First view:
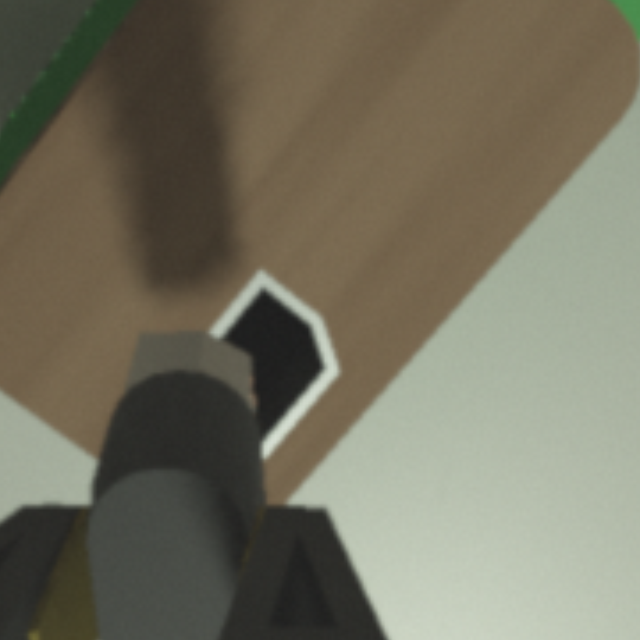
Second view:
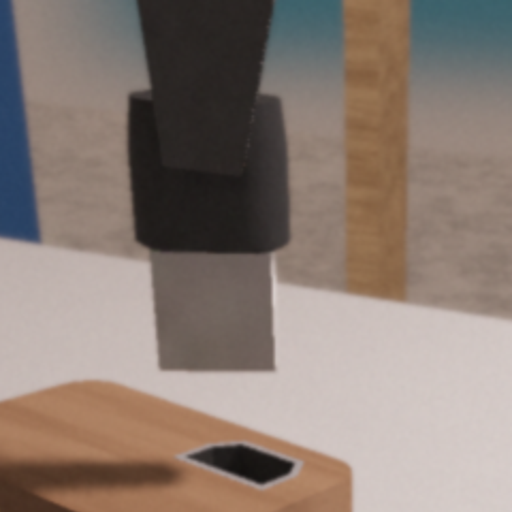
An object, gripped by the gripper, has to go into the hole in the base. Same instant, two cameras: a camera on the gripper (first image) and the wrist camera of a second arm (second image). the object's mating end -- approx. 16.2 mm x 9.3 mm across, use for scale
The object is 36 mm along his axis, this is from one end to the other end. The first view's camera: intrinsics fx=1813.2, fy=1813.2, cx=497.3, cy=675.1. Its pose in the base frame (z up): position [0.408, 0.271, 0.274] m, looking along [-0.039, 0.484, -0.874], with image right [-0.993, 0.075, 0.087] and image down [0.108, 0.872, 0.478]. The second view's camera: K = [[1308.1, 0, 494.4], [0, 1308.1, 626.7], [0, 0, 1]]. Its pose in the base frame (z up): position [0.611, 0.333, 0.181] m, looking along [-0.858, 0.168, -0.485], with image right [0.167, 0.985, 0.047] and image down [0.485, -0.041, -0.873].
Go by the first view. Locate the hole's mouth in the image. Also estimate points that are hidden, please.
x=249, y=382
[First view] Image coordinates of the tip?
x=202, y=418
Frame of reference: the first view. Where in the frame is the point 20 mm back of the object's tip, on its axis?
x=188, y=509
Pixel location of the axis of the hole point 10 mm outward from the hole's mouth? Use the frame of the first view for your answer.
x=245, y=418
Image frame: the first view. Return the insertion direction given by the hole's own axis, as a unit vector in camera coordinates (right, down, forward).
[-0.09, -0.48, 0.87]
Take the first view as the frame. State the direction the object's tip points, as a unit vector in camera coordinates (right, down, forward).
[-0.09, -0.48, 0.87]
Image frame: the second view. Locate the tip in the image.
x=220, y=362
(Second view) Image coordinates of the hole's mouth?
x=245, y=462
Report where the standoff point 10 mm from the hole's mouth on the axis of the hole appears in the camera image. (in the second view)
x=242, y=399
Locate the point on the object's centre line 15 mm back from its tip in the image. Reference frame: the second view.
x=214, y=256
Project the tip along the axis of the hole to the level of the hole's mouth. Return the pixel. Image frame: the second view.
x=226, y=470
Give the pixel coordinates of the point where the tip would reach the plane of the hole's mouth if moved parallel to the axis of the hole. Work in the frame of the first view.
x=212, y=357
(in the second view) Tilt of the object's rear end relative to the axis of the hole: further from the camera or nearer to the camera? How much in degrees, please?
0°
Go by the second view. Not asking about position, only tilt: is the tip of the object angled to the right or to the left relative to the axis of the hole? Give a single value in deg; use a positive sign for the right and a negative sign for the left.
0
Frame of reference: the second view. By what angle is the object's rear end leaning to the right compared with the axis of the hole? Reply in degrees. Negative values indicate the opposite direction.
0
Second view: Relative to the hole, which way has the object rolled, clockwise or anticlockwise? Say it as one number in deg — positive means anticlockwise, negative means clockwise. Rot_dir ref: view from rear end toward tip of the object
42
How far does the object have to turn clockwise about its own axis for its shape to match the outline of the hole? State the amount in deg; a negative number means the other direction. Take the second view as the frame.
42
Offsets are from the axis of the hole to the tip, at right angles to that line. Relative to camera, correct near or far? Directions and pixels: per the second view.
Far
